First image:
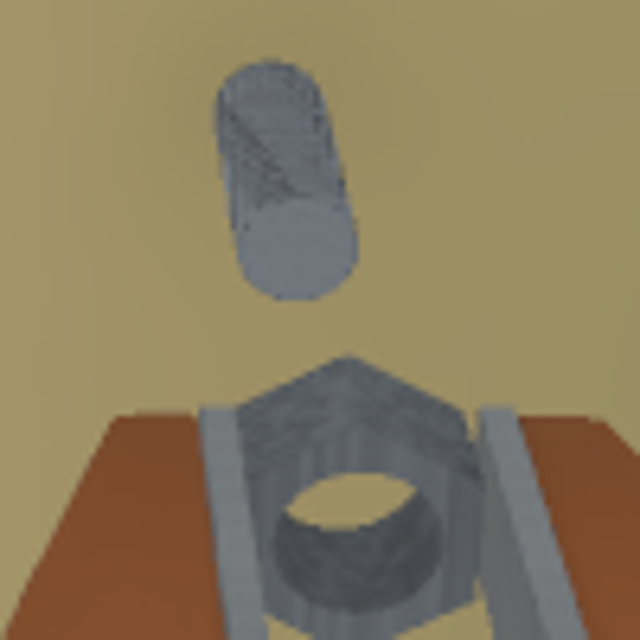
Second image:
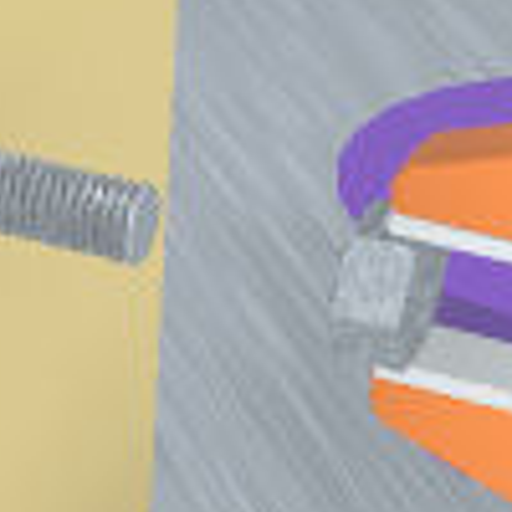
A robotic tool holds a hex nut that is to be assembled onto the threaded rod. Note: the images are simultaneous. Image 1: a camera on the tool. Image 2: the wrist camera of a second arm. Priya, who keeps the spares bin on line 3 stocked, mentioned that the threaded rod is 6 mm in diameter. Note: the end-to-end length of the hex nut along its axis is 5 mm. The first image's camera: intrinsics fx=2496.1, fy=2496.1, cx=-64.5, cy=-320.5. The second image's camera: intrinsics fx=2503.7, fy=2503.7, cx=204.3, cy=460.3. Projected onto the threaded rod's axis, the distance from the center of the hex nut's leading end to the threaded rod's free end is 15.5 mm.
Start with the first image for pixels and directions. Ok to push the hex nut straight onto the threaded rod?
Yes. It's lined up and straight, so push it straight on.
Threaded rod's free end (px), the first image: (298, 252)
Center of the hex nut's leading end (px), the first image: (341, 461)
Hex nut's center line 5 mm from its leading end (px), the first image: (358, 542)
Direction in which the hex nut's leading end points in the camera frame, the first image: [0.02, -0.35, 0.94]
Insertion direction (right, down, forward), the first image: [0.02, -0.35, 0.94]
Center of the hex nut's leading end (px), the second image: (352, 276)
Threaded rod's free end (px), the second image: (145, 226)
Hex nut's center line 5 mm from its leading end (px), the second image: (422, 293)
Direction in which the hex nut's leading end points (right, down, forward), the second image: [-0.92, -0.25, 0.29]
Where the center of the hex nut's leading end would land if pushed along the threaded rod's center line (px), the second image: (145, 226)
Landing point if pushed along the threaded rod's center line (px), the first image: (298, 252)
